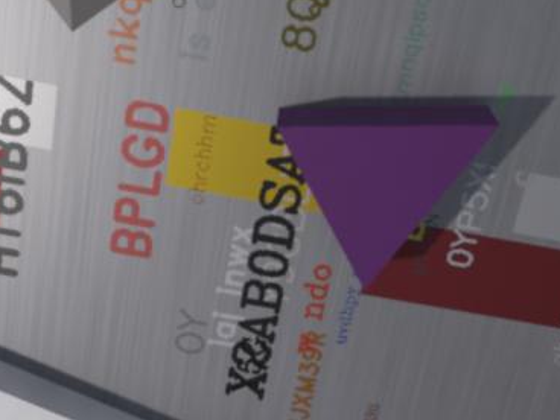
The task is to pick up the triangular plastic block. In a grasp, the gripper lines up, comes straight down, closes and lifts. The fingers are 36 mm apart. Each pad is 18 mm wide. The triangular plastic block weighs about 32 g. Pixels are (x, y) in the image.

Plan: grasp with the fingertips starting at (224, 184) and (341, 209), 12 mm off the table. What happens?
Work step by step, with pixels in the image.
Way in: a finger hits the triangular plastic block at (349, 202).
Answer: A finger hits the triangular plastic block on the way in.
